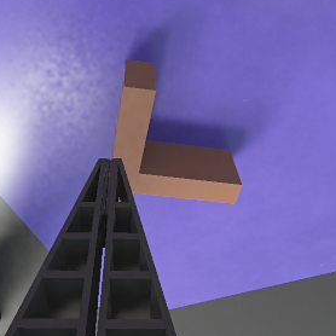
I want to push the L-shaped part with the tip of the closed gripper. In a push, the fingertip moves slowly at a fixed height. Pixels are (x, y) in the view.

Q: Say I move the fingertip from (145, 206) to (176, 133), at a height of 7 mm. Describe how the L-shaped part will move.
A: It slides, and turns counterclockwise by about 15° (seen from above).
